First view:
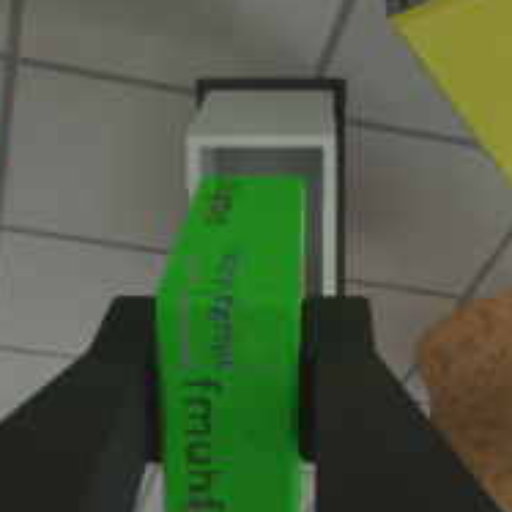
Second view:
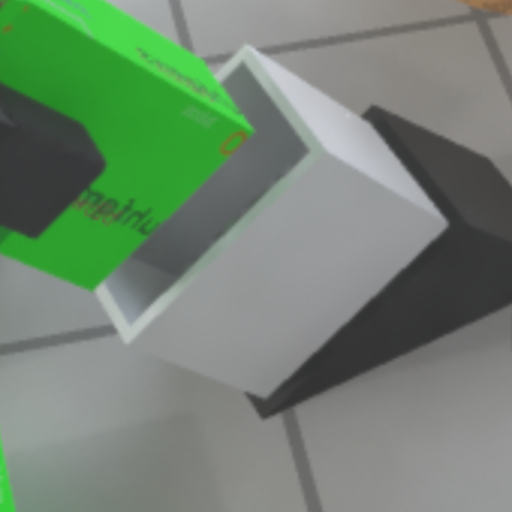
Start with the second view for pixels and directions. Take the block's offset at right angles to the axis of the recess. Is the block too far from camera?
No
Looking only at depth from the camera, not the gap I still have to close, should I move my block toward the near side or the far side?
Toward the far side.
